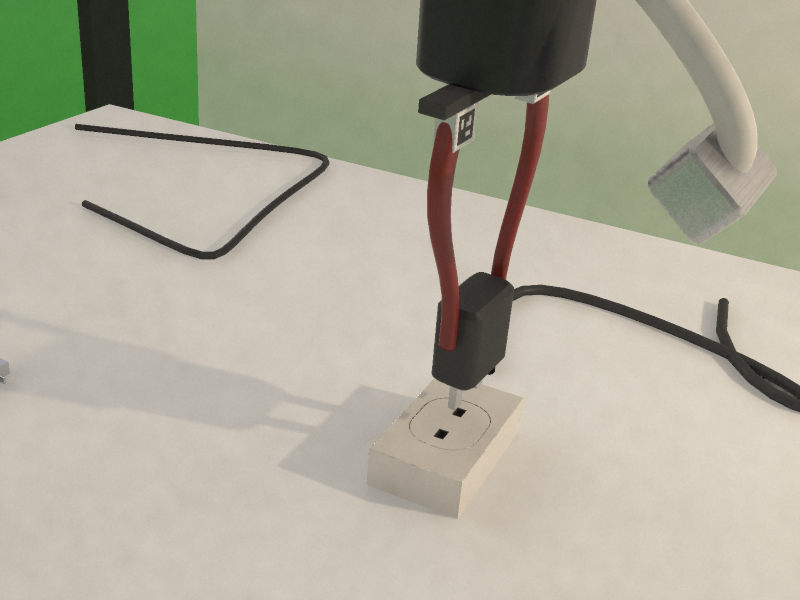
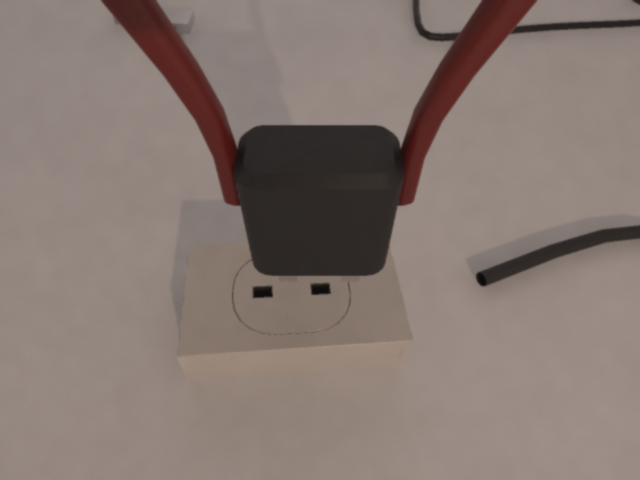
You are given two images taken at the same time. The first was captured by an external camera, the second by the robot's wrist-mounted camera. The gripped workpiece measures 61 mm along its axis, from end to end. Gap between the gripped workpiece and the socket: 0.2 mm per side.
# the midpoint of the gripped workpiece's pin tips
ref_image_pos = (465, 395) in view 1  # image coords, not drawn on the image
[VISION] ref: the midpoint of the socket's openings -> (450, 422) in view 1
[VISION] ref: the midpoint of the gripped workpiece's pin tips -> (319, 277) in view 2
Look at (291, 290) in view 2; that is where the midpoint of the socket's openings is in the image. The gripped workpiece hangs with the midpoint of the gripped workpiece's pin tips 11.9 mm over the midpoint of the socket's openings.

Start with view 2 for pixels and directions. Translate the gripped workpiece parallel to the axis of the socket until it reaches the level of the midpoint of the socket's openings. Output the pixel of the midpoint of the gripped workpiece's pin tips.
(317, 294)
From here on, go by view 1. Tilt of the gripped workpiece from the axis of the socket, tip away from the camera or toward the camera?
Away
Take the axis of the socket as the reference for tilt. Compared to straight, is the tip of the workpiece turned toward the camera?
No
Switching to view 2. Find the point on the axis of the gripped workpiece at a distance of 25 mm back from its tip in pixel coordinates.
(319, 235)
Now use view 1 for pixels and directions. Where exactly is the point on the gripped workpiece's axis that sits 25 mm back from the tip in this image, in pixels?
(469, 354)
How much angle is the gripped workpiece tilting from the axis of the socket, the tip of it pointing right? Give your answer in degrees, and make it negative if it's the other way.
0.4
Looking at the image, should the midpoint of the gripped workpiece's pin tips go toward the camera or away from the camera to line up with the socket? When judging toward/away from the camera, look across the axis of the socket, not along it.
Toward
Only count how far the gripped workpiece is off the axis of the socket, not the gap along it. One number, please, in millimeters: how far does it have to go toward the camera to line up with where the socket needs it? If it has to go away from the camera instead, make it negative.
+8 mm
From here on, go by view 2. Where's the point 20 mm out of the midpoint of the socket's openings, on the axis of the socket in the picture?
(292, 259)
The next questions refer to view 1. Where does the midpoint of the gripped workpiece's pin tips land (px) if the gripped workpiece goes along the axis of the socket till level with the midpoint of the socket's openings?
(462, 415)
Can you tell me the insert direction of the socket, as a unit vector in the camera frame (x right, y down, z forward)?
[-0.07, 0.88, 0.47]
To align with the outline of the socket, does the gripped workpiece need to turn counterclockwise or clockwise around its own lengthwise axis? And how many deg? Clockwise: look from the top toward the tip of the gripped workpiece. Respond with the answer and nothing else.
5.6 degrees counterclockwise
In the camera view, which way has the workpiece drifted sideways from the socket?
To the right
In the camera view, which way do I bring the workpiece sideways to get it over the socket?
To the left
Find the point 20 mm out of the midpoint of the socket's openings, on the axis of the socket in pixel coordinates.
(454, 389)
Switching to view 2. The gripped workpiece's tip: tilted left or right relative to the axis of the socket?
Right
